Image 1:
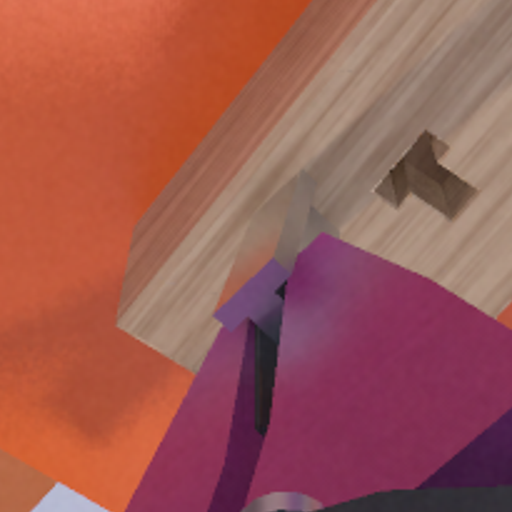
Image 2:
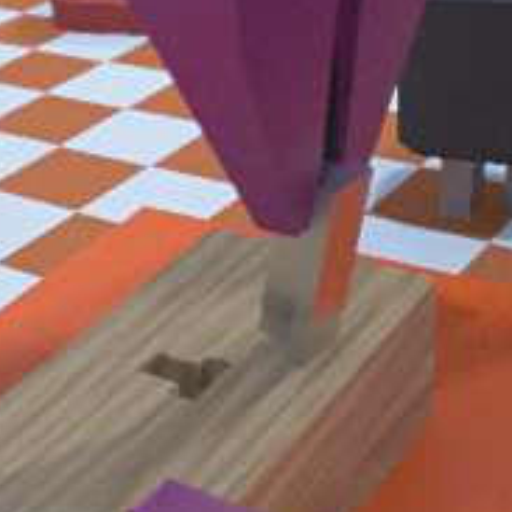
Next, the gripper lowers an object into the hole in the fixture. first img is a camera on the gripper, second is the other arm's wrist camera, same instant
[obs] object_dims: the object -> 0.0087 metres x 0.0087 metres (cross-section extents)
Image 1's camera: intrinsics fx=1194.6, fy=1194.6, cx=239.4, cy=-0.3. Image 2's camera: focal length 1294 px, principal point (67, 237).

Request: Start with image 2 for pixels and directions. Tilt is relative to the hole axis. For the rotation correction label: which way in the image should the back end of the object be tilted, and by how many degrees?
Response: Left, 9°
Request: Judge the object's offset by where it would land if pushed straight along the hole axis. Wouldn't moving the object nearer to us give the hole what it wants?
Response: Yes
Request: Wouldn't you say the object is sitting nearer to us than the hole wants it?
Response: No
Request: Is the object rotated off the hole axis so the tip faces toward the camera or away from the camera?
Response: away
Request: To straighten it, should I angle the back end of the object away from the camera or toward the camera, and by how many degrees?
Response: Away from the camera, 8 degrees
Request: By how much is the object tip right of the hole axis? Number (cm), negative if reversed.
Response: 1.5
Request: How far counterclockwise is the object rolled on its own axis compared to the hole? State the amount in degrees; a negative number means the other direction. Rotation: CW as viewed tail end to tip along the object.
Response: -6
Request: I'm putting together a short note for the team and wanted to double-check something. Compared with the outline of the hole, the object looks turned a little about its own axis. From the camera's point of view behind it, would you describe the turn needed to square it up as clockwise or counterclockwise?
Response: Counterclockwise
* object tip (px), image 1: (303, 217)
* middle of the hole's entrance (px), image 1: (432, 184)
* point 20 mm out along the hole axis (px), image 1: (459, 275)
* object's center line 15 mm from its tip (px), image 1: (289, 267)
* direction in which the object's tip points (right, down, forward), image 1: [0.15, -0.18, 0.97]
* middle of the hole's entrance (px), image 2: (180, 370)
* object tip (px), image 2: (292, 338)
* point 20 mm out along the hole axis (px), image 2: (171, 236)
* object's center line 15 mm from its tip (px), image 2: (309, 248)
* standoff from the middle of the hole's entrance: 0.1 cm
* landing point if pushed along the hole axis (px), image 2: (292, 345)
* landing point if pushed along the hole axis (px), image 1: (302, 213)
